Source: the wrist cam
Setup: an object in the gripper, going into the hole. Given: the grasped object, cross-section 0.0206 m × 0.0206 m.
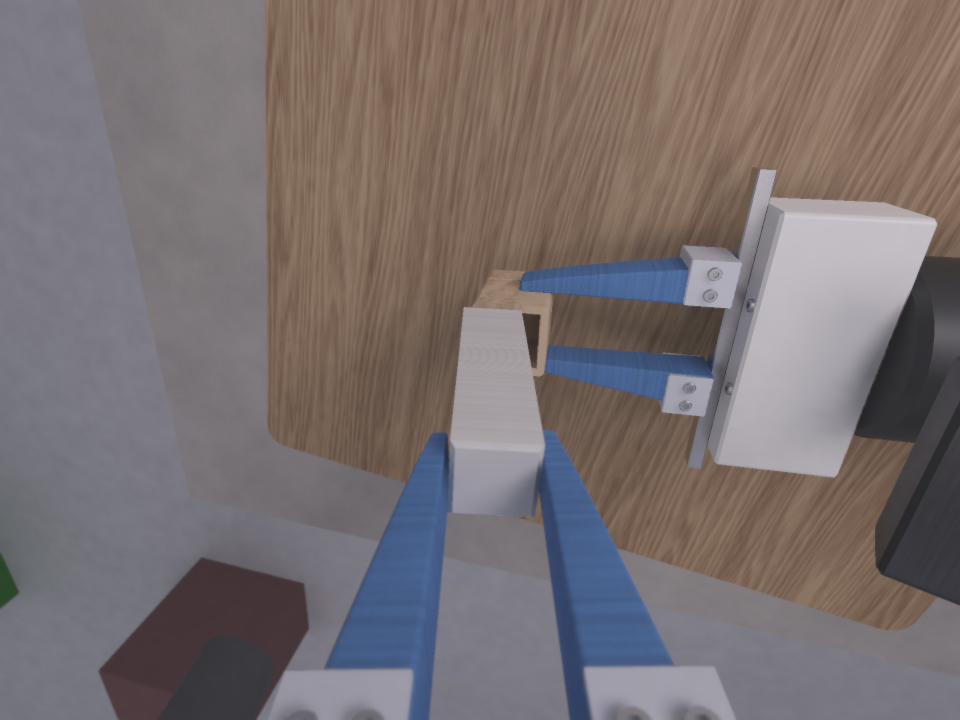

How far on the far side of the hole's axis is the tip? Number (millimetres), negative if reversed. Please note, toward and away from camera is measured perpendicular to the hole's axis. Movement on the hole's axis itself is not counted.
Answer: -2.2

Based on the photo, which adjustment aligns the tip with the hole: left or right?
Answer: Right

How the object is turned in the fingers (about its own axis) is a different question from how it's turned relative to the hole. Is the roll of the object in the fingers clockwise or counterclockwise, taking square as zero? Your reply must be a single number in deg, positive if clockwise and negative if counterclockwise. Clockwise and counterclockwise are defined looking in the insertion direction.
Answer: 5.1

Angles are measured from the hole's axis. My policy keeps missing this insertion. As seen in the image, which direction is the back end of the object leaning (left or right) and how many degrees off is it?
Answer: Right, 9.2 degrees

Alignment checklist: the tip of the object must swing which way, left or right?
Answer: right

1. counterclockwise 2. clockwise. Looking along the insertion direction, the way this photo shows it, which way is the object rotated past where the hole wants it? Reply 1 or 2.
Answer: 2

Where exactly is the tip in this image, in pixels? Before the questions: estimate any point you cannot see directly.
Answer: [490, 333]

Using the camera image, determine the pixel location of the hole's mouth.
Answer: [508, 340]

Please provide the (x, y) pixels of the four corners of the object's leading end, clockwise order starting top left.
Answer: [467, 309], [517, 312], [513, 357], [464, 354]

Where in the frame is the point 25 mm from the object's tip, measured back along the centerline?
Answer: [491, 364]

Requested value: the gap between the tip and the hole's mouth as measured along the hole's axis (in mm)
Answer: 5.2

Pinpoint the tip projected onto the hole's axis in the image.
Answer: [507, 345]

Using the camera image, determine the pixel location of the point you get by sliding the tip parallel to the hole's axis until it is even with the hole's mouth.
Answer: [492, 328]
